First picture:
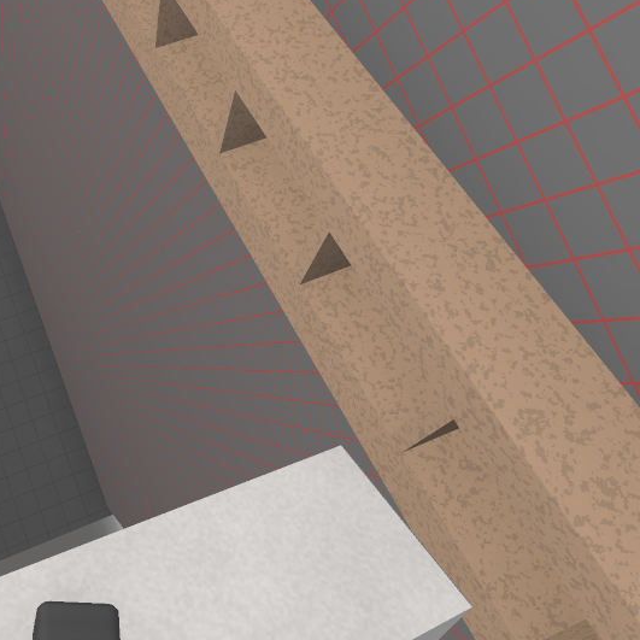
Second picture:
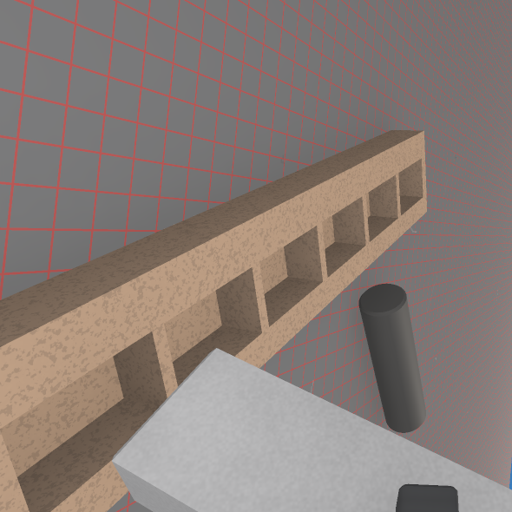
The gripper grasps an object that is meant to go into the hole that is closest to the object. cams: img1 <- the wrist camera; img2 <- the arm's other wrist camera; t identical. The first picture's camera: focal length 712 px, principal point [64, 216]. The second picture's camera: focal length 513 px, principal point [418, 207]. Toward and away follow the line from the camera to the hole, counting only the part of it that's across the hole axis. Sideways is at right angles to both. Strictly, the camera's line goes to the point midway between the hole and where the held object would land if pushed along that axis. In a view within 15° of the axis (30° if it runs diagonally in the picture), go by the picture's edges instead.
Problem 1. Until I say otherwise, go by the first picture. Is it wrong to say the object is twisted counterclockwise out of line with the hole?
No
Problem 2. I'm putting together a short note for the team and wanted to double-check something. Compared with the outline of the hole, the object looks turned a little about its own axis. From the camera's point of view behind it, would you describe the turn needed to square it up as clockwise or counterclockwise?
Clockwise
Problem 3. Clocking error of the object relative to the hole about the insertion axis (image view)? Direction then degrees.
CCW 16 deg
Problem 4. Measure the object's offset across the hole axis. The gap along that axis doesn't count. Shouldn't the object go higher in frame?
No
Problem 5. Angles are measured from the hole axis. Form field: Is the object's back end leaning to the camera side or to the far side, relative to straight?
The back end leans 15° to the camera side.
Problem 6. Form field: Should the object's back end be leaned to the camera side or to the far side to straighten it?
The back end should be leaned 15° to the far side.
